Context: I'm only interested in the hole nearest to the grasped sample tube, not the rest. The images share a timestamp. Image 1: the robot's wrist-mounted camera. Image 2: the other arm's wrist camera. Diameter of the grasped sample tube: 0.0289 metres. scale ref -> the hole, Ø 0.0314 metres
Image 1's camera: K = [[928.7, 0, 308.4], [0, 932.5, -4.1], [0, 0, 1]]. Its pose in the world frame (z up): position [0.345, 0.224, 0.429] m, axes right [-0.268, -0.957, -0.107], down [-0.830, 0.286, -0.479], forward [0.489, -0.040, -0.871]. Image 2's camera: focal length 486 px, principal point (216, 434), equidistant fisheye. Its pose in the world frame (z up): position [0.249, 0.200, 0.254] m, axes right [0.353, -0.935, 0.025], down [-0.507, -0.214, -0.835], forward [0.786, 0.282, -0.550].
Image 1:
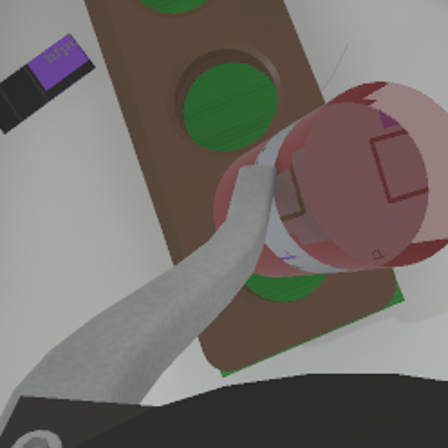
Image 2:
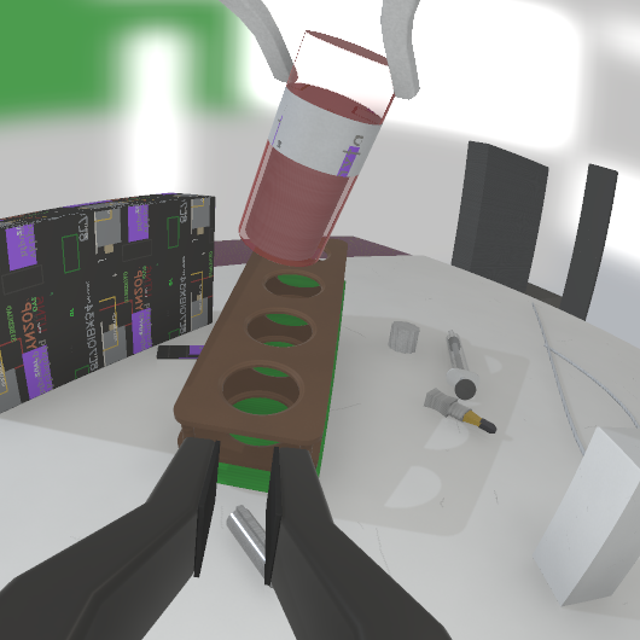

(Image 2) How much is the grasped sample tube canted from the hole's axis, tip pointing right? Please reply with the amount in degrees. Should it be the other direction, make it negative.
-16.3
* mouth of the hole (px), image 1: (280, 245)
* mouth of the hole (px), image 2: (261, 385)
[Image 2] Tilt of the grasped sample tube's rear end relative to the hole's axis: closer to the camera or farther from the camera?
closer
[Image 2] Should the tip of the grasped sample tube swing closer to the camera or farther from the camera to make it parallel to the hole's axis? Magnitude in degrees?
closer, 9.0°
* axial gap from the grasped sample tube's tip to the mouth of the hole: 60 mm
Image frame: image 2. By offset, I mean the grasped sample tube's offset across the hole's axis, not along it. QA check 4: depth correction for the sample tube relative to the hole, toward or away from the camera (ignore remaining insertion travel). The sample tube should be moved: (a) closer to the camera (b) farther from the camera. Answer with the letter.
a
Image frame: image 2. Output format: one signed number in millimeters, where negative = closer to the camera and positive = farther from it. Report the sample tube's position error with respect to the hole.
3
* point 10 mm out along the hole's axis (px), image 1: (278, 243)
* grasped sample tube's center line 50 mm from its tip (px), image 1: (348, 185)
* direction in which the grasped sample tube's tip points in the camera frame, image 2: [-0.23, 0.54, 0.81]
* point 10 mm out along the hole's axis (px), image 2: (261, 365)
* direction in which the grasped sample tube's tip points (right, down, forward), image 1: [-0.29, 0.30, 0.91]
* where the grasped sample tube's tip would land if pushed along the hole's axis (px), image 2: (272, 381)
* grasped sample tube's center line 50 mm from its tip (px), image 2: (332, 108)
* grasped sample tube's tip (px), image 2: (279, 242)
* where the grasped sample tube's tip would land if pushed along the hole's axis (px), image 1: (288, 226)
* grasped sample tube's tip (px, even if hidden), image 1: (275, 210)
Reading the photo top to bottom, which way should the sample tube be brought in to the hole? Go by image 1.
Toward the bottom
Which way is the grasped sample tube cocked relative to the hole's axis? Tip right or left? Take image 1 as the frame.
left
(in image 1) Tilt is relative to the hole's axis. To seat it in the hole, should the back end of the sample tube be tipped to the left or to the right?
left
